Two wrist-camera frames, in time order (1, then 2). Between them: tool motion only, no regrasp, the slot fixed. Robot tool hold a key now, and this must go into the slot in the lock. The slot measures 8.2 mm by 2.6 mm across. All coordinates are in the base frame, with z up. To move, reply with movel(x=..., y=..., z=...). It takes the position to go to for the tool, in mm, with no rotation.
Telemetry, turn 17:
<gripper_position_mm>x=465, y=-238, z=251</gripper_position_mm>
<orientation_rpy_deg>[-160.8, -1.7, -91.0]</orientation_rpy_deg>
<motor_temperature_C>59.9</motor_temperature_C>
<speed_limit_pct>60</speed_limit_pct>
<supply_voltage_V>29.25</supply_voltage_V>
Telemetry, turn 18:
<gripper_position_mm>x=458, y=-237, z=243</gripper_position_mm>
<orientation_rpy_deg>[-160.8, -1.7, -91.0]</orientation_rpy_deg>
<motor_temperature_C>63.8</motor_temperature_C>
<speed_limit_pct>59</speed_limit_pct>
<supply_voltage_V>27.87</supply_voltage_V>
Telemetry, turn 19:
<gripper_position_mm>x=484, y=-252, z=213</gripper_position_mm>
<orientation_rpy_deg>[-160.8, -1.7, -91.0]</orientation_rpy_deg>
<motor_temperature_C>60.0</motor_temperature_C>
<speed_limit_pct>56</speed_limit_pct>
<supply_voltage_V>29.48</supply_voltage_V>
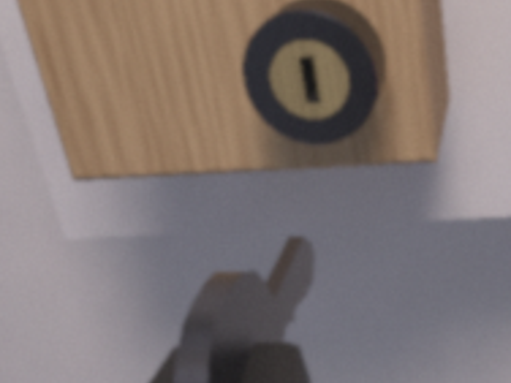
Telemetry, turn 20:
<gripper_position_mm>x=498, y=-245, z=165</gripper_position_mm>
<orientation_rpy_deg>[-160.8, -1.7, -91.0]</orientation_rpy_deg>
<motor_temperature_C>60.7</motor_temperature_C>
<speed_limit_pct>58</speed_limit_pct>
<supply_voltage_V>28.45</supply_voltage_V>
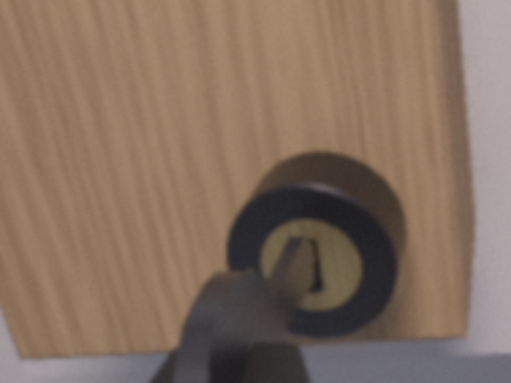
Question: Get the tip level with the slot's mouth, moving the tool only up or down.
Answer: movel(x=498, y=-245, z=163)
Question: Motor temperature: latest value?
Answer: 60.7 C
